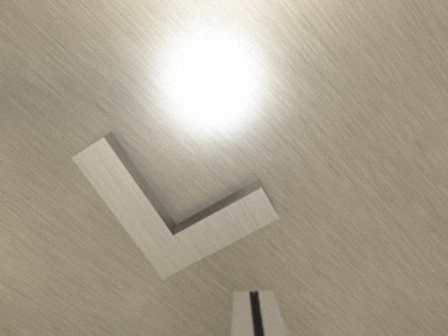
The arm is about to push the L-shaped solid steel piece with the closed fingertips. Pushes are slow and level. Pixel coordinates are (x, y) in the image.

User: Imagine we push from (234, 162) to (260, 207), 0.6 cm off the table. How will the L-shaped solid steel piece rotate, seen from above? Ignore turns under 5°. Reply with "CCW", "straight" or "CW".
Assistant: CW
